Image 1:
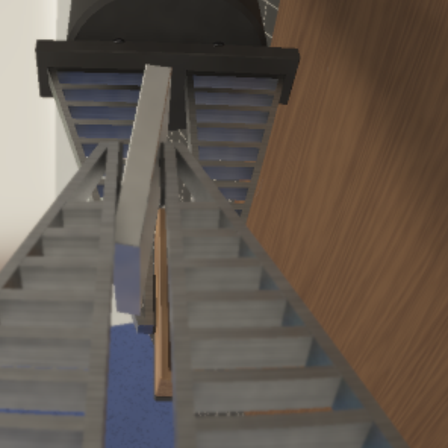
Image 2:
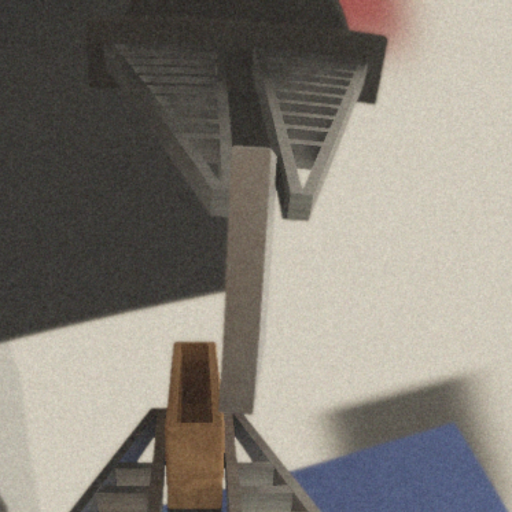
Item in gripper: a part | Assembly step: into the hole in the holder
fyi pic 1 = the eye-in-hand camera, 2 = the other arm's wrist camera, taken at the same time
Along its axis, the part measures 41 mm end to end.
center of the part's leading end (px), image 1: (142, 235)
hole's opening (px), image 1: (180, 289)
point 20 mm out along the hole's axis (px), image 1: (188, 254)
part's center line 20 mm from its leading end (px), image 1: (142, 197)
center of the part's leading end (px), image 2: (245, 372)
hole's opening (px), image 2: (194, 376)
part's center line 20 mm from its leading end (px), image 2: (253, 267)
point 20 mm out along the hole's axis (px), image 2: (194, 284)
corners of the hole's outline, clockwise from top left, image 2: (181, 343), (208, 343), (212, 422), (176, 422)
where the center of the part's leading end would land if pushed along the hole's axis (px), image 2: (244, 400)
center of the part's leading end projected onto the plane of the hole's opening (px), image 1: (141, 246)
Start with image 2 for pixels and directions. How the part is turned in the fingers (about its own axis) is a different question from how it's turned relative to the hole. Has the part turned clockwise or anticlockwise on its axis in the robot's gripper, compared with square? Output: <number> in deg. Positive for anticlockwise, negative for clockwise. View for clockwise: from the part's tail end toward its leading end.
-9
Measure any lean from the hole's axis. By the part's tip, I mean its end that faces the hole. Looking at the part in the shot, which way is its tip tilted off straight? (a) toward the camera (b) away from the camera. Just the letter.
a
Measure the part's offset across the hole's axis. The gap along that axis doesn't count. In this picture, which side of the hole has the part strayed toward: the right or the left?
It has strayed toward the right.
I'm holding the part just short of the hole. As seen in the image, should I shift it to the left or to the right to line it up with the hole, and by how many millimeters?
To the left, 10.2 mm
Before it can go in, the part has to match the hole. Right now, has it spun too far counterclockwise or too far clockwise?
clockwise
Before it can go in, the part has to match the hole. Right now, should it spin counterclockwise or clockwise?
counterclockwise
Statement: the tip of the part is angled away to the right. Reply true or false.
false
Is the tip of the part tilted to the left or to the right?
The tip is tilted to the left.
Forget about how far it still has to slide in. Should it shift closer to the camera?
No
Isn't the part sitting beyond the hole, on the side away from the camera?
No
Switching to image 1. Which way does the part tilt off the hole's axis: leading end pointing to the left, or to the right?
right
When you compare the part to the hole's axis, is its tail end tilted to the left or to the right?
left
